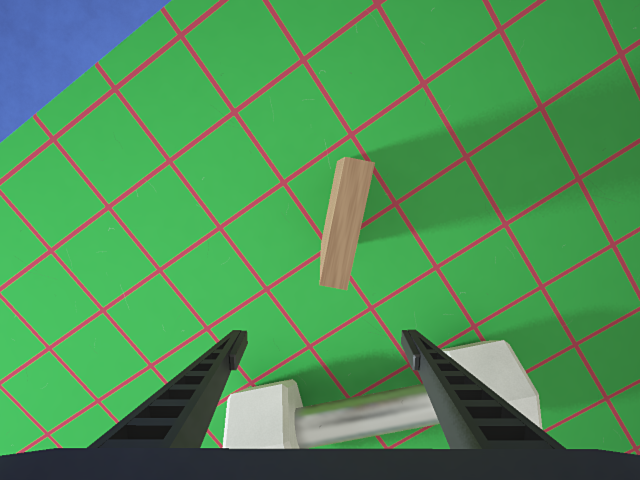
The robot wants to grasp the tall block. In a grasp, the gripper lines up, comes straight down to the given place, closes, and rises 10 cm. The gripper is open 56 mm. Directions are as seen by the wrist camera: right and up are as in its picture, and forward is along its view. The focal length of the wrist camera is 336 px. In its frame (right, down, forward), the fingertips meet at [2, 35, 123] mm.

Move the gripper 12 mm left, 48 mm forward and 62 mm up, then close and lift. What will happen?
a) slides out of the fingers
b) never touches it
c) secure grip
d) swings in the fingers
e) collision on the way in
e

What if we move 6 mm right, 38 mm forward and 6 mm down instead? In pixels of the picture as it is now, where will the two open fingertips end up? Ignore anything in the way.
[276, 325] and [393, 325]

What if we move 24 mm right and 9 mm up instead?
[312, 313] and [465, 313]

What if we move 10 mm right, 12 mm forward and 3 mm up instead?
[279, 322] and [419, 322]

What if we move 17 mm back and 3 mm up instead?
[235, 344] and [414, 344]
